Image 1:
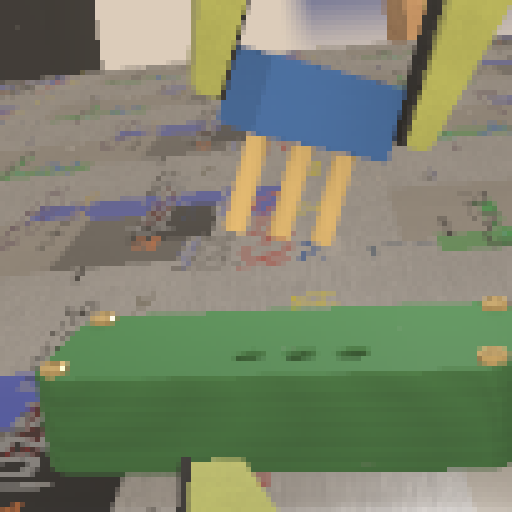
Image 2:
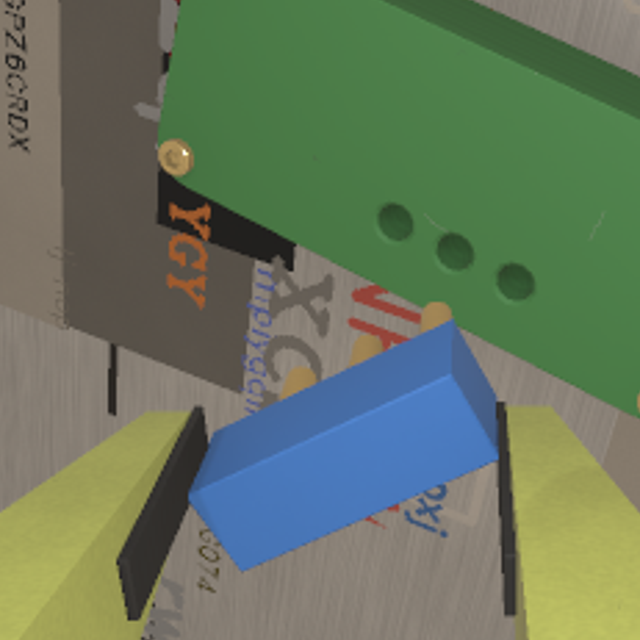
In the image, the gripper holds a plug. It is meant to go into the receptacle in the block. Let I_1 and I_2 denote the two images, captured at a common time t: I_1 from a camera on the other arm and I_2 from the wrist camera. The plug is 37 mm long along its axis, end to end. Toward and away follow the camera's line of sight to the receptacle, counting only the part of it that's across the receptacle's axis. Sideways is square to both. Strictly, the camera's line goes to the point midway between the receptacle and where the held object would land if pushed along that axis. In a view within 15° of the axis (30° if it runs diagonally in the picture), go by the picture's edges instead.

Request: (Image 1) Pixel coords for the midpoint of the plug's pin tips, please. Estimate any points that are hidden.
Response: (279, 236)

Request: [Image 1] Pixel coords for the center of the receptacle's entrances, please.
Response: (299, 354)

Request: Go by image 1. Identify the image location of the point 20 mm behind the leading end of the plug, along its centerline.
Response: (303, 145)

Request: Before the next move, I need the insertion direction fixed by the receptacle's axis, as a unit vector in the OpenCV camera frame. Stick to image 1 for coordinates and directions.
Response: [0.11, 0.94, 0.33]

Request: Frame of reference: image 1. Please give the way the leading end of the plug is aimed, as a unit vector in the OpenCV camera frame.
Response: [-0.24, 0.94, 0.26]

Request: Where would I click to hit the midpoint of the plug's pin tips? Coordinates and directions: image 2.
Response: (368, 348)

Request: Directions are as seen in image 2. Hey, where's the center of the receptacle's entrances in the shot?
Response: (453, 254)

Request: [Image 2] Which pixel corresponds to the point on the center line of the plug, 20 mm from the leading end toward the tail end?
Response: (355, 411)

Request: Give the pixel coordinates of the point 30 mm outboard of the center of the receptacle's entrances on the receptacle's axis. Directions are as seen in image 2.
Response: (379, 322)

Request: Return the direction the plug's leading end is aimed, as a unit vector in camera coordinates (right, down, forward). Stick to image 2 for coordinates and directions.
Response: [0.00, -0.42, 0.91]

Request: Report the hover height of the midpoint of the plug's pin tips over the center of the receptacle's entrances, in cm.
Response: 2.9

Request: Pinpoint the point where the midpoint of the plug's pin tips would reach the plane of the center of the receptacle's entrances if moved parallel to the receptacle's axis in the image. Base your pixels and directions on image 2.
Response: (438, 280)

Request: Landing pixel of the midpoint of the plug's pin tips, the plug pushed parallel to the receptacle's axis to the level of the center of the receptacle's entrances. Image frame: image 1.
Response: (291, 363)

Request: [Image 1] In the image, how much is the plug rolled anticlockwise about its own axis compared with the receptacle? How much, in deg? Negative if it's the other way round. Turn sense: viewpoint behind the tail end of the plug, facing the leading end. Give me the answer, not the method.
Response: +47

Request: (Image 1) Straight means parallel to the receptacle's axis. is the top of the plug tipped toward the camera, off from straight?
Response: no

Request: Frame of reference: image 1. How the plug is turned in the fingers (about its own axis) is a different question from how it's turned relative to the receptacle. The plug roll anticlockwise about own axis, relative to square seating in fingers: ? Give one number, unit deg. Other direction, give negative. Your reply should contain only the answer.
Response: +26

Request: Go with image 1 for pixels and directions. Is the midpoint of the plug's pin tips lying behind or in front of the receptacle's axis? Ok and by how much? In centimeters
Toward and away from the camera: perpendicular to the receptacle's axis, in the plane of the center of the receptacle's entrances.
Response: 0.6 cm in front

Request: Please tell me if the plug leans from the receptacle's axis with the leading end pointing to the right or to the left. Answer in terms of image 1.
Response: Left

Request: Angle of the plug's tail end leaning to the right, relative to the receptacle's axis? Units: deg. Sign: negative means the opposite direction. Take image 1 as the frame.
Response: +20

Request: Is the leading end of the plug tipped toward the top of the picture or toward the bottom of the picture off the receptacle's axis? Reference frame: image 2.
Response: Up

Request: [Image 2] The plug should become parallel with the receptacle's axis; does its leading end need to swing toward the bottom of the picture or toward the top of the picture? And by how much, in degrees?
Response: 14° down
